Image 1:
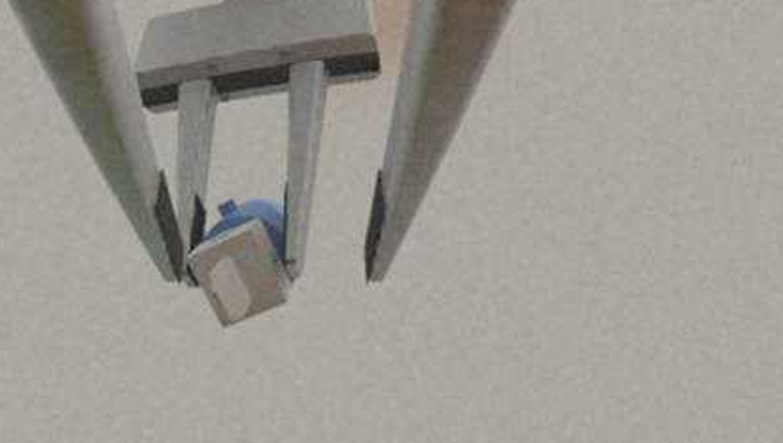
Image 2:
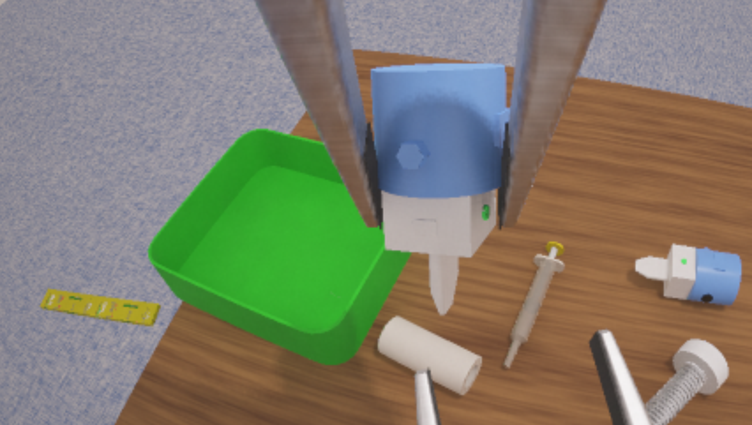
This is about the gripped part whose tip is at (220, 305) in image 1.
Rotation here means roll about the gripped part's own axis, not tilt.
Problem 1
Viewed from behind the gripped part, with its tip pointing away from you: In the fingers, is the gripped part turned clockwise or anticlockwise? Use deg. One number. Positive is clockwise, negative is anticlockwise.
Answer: 17
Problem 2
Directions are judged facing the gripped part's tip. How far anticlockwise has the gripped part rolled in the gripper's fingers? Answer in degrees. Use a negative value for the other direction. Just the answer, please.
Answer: 17
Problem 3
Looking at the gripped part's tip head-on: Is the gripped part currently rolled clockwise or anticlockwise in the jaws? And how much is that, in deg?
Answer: anticlockwise, 17 degrees
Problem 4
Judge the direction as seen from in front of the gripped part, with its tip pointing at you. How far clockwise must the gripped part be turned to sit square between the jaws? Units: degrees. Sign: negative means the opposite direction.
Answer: 17
